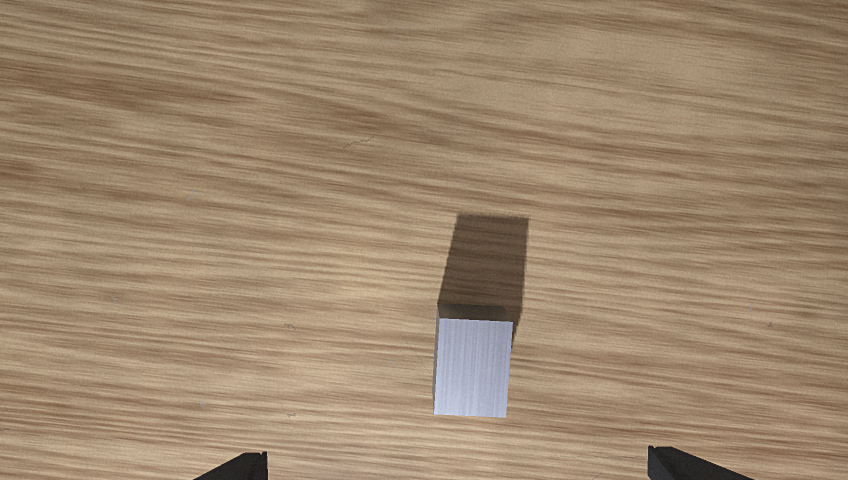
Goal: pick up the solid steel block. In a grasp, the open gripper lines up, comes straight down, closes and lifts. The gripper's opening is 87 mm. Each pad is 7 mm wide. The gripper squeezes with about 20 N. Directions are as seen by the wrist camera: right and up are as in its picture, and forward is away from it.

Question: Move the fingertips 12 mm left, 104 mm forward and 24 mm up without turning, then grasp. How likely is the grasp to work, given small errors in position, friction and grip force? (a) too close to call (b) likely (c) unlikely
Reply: c

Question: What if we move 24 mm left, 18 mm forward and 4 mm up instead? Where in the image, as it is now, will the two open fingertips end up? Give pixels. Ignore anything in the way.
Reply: [190, 427] and [533, 422]

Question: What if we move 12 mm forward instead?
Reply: [278, 450] and [632, 445]
